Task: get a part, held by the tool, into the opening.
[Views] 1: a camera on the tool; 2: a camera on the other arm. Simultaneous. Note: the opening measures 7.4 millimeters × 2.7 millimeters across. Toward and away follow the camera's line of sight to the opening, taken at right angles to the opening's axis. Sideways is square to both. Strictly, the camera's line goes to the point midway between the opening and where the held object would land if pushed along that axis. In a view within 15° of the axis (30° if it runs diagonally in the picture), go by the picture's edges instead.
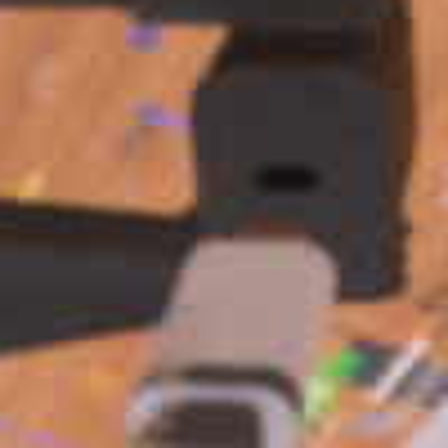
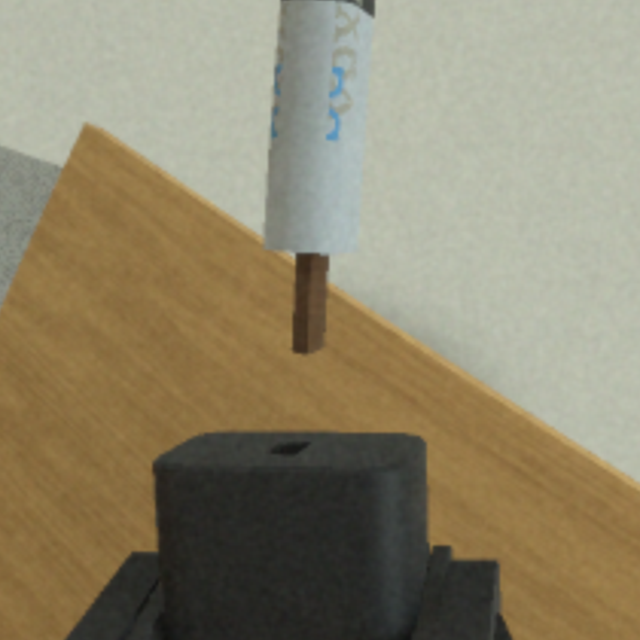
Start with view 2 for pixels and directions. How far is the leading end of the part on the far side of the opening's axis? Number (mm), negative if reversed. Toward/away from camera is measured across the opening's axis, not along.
-1

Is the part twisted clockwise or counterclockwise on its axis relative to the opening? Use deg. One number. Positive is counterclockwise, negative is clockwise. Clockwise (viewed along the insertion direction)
-2

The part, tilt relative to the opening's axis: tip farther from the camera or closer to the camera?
farther

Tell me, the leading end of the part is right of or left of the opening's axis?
right

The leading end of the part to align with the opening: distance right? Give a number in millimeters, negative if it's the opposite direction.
-2

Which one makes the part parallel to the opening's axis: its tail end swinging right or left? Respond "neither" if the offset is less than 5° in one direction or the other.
neither

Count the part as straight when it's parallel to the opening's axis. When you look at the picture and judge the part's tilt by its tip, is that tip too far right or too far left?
The tip is too far left.
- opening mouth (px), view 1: x=287, y=178
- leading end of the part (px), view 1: x=276, y=232
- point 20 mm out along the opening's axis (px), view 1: x=258, y=255
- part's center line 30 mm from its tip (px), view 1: x=223, y=391
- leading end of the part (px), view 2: x=306, y=350
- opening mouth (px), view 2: x=288, y=448
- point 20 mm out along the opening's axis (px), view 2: x=284, y=234
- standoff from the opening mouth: 9 mm
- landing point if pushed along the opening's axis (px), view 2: x=309, y=448
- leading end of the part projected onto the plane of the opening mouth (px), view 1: x=288, y=198

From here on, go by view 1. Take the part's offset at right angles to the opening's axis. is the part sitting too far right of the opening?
yes

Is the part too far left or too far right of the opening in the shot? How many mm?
Right, 1 mm
